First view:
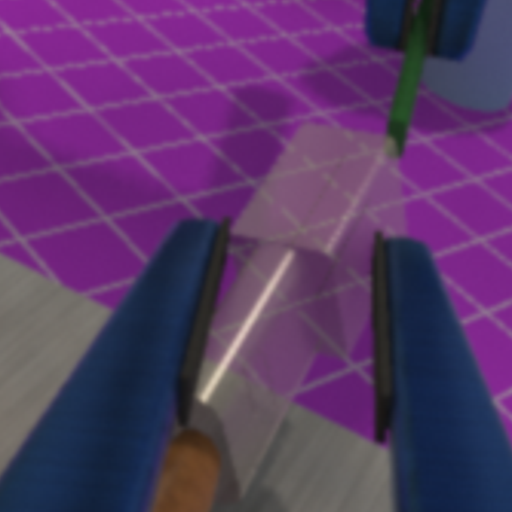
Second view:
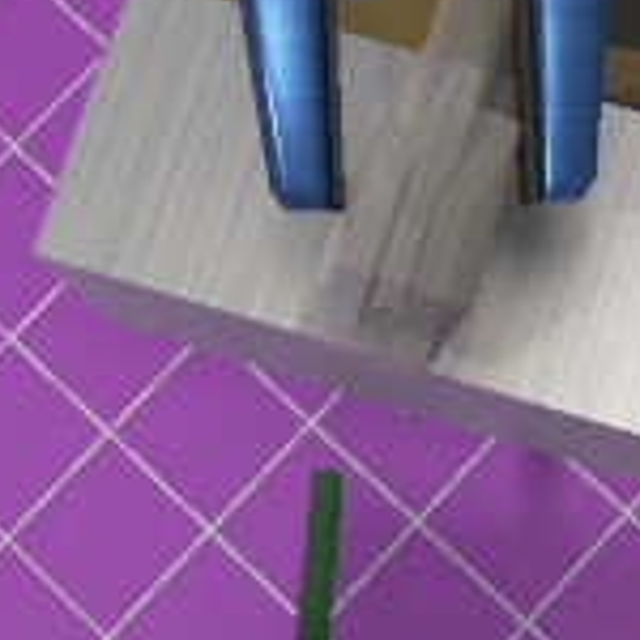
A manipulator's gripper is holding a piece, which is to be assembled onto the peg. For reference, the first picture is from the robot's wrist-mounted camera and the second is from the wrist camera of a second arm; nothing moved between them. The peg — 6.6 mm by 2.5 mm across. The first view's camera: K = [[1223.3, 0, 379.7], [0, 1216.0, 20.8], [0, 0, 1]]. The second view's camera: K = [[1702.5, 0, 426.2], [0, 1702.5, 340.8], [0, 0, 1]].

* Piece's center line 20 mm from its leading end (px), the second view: [440, 128]
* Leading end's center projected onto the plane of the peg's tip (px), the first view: [375, 109]
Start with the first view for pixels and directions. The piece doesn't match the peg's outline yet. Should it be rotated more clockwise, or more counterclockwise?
It should be rotated more clockwise.
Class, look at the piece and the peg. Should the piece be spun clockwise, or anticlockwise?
clockwise
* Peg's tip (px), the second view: [327, 484]
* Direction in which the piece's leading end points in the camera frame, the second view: [-0.25, 0.85, -0.46]
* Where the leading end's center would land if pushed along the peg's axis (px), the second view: [366, 466]
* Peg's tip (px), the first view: [395, 139]
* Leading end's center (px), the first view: [356, 180]
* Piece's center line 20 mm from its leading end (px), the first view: [281, 310]
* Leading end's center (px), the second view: [378, 327]
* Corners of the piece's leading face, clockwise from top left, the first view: [301, 119], [396, 135], [409, 239], [319, 221]
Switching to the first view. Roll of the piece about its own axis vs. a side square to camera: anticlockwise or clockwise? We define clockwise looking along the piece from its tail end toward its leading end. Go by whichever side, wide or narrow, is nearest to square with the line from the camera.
Anticlockwise
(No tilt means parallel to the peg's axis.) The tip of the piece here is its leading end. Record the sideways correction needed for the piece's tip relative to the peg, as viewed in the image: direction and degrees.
Left, 11°
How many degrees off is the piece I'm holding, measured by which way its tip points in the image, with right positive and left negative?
11°
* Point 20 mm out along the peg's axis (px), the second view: [348, 266]
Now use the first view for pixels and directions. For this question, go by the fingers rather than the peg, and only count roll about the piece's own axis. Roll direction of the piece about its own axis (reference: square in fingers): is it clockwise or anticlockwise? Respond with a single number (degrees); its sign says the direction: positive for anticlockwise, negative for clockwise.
13
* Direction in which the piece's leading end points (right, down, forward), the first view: [0.36, -0.55, 0.76]
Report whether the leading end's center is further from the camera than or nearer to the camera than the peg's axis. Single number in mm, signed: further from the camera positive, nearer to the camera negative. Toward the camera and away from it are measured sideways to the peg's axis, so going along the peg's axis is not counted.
-4.1
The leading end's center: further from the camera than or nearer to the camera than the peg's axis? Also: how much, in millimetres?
4.1 mm nearer
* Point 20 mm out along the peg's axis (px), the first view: [365, 263]
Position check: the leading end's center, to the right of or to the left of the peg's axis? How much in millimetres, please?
3.2 mm left
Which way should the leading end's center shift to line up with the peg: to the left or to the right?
Right
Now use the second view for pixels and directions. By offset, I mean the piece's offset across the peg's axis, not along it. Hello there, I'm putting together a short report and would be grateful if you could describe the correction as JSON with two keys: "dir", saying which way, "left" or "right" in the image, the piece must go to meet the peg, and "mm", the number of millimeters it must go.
{"dir": "left", "mm": 2.9}
